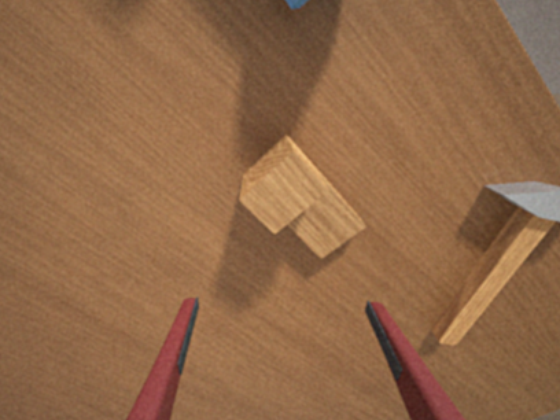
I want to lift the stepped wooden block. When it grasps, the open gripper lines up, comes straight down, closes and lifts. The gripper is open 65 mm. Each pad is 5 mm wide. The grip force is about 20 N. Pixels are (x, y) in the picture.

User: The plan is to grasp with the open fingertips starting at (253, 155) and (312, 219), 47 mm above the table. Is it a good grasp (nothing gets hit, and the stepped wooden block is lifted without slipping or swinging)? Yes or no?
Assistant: Yes
